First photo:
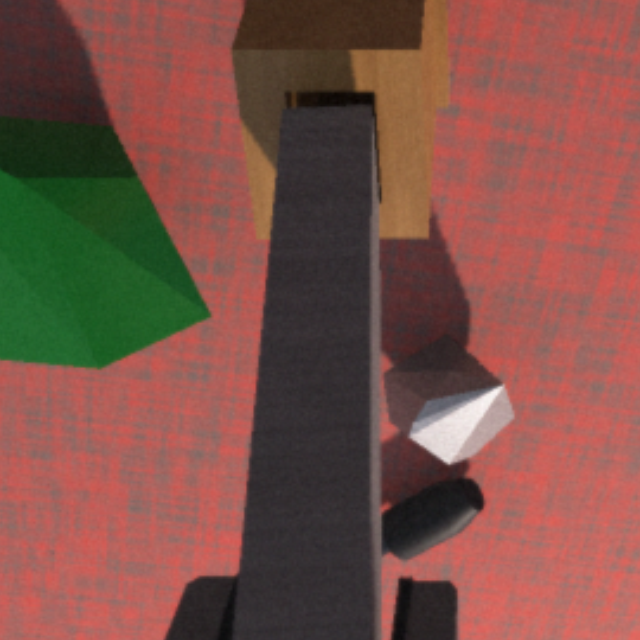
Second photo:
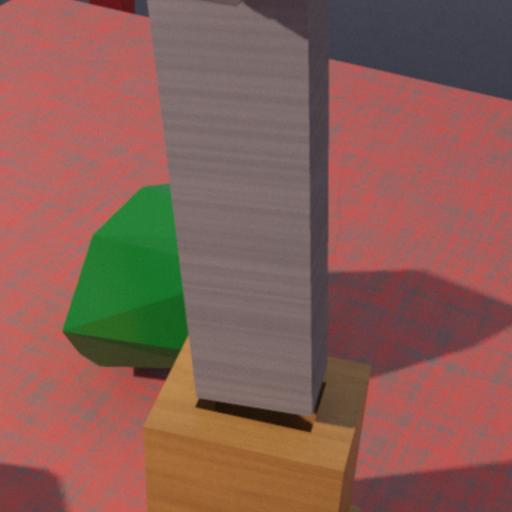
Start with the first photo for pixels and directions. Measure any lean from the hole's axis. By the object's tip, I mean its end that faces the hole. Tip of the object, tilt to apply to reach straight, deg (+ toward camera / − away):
-3°

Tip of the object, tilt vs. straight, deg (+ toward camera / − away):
3°

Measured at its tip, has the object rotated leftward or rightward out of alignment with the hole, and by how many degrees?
Leftward, 5°
